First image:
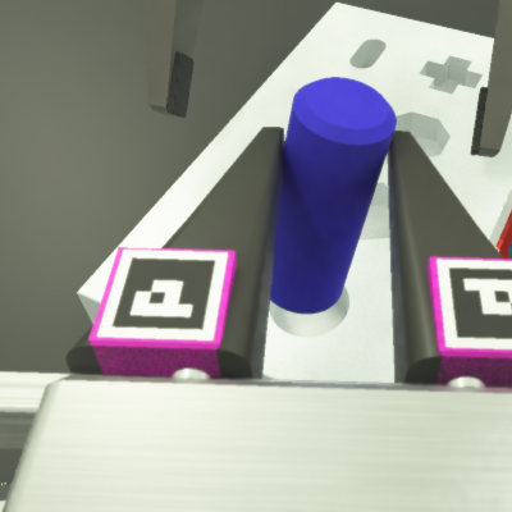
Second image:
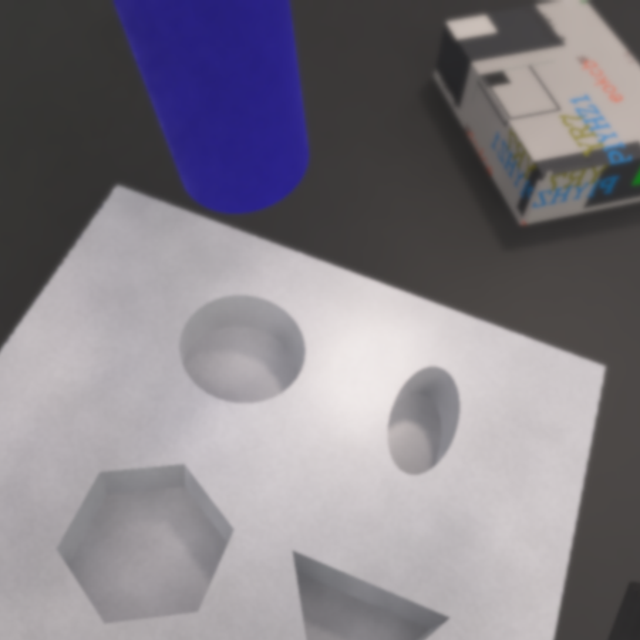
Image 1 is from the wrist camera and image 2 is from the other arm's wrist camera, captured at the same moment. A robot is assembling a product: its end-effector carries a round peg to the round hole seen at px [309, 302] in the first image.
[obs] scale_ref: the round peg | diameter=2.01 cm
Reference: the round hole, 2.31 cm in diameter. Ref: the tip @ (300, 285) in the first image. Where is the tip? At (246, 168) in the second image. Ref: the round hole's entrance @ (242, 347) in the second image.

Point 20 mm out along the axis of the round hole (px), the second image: (250, 280)
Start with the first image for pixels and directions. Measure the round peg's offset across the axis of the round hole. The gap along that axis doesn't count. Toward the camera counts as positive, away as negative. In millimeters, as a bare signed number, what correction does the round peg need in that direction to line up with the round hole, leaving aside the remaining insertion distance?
-15
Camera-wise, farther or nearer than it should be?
Nearer
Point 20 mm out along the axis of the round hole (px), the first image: (303, 258)
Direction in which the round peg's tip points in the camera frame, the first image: [-0.20, 0.71, 0.68]
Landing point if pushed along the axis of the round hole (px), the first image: (308, 349)
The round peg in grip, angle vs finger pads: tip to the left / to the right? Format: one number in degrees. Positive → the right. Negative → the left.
-10
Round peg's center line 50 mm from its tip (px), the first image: (342, 120)
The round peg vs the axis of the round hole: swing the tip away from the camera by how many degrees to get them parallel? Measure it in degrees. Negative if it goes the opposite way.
1
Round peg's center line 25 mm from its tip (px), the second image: (211, 32)
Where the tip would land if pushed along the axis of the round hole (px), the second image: (236, 279)
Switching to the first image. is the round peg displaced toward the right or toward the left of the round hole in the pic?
toward the left
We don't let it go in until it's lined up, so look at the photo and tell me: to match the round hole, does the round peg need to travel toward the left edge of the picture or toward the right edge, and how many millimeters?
Toward the right edge, 2 mm
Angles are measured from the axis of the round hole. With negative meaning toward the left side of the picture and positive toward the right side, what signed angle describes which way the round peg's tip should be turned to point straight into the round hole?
+14°
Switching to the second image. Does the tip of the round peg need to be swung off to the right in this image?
No.
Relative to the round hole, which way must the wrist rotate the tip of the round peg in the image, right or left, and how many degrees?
Left, 13 degrees
